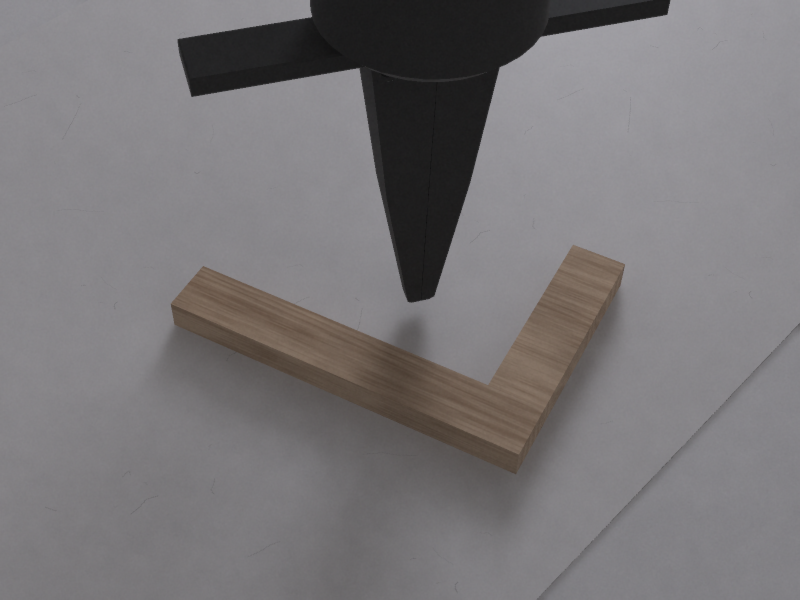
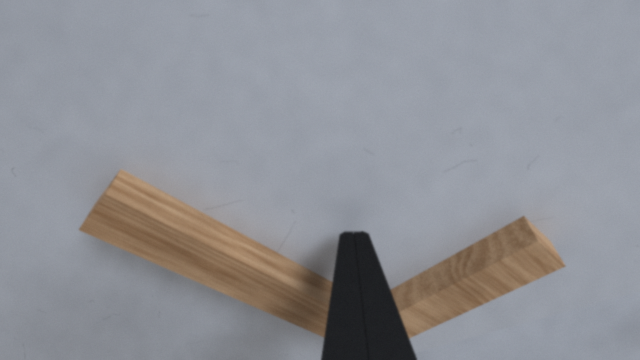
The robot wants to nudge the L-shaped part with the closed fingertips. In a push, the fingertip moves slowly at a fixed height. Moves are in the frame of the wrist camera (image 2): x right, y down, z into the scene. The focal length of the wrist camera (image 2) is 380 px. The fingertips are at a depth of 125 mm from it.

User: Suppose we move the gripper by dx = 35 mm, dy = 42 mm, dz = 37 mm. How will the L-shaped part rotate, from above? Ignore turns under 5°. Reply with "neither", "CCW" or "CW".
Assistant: CW

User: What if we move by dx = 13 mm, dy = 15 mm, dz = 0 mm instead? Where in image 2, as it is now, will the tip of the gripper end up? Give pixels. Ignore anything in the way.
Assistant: (391, 280)

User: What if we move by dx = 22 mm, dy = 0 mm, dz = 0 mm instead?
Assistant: (420, 236)

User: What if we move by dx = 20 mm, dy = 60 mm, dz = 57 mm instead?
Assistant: (384, 344)
